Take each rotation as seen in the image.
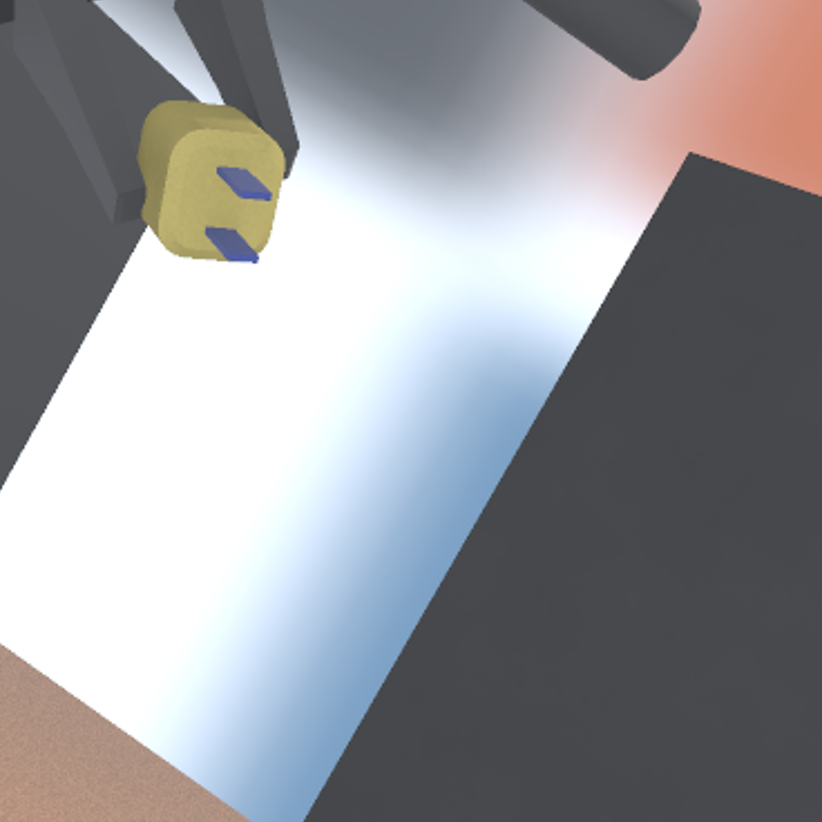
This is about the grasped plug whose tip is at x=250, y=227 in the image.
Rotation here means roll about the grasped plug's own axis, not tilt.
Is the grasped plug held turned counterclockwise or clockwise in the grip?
clockwise

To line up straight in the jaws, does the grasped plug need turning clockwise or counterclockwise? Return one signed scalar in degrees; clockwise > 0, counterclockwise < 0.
-19
